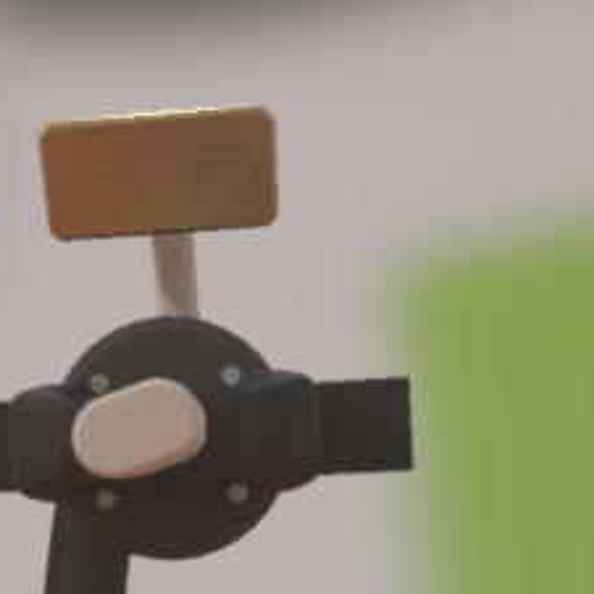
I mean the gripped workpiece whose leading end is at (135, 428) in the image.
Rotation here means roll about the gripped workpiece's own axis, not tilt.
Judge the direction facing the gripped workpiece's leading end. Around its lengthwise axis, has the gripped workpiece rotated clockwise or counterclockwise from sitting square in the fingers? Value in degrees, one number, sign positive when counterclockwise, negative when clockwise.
16
